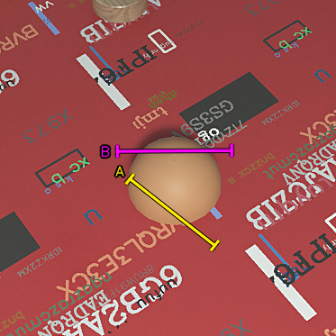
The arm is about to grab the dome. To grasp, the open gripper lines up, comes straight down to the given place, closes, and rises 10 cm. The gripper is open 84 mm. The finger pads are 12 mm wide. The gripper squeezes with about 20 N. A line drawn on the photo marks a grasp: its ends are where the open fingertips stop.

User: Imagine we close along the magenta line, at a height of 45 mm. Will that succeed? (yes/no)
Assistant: no
